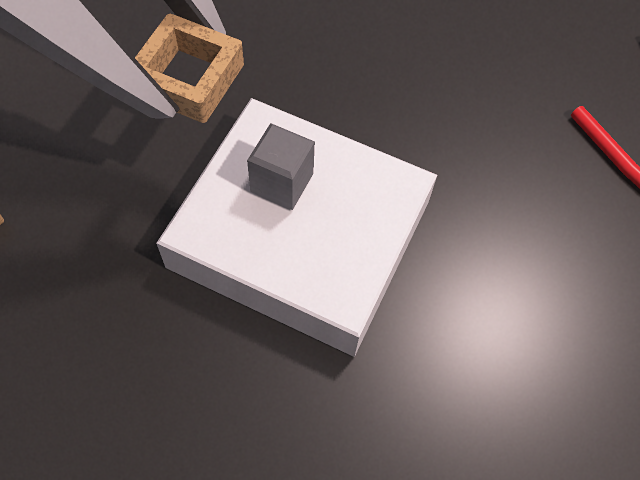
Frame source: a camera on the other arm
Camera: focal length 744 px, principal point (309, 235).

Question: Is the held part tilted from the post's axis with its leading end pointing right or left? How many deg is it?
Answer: 0°

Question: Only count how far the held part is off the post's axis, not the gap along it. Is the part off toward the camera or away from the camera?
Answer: away from the camera

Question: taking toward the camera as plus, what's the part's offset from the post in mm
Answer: -17.0 mm
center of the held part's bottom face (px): (188, 78)
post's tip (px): (281, 148)
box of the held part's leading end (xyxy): [130, 35, 245, 124]
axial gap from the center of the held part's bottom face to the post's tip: 14.1 mm
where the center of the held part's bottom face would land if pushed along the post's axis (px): (194, 108)
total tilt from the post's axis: 0°
